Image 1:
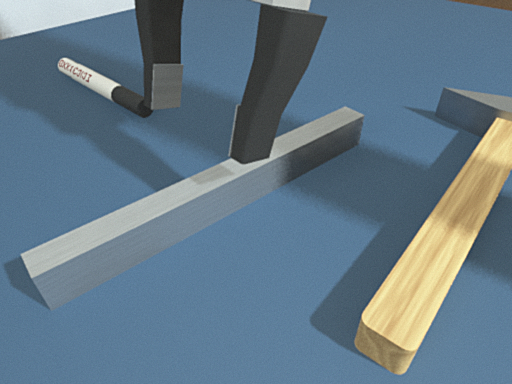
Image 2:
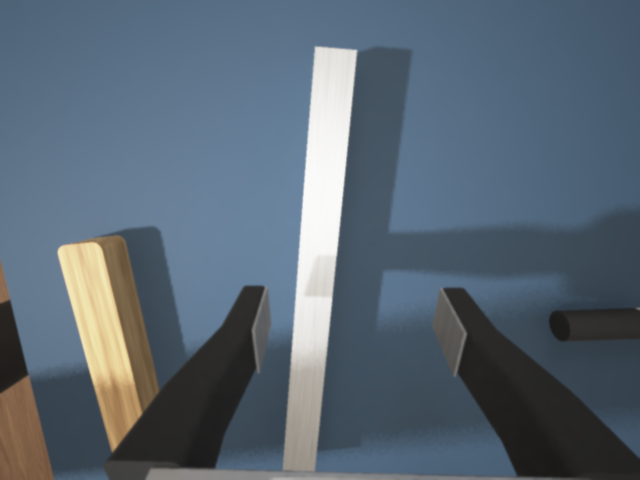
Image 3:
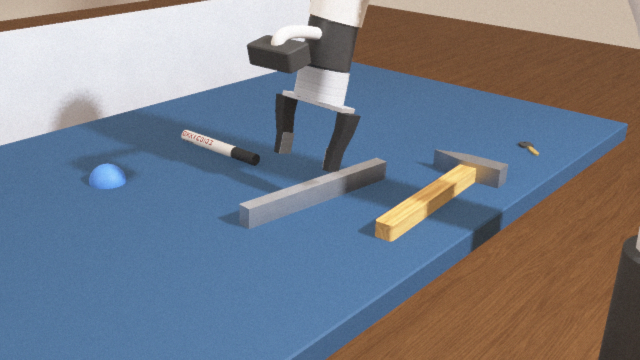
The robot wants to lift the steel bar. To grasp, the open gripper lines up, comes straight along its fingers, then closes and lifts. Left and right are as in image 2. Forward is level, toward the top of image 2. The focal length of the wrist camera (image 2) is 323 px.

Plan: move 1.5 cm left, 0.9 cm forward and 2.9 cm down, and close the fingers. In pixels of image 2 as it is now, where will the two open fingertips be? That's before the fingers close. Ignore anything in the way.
[251, 266] and [388, 267]

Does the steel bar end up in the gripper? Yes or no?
Yes

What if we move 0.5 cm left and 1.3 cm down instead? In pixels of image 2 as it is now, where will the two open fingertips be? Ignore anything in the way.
[264, 294] and [415, 295]
